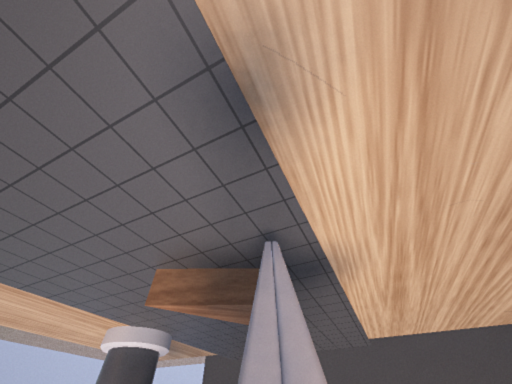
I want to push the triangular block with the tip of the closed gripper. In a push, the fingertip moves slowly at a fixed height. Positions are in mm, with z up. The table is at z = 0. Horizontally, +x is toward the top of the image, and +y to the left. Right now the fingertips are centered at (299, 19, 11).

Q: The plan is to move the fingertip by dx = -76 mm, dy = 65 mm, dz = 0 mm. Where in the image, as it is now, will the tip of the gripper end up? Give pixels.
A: (191, 293)

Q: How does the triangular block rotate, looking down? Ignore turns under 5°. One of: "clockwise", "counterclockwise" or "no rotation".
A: counterclockwise

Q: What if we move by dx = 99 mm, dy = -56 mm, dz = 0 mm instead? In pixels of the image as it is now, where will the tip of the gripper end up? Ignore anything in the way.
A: (467, 63)

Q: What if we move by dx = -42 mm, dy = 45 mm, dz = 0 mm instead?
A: (208, 275)

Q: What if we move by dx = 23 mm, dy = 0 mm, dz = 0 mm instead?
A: (273, 220)

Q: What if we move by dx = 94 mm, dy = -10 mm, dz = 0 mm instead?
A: (314, 83)

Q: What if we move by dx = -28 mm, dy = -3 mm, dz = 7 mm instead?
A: (274, 276)
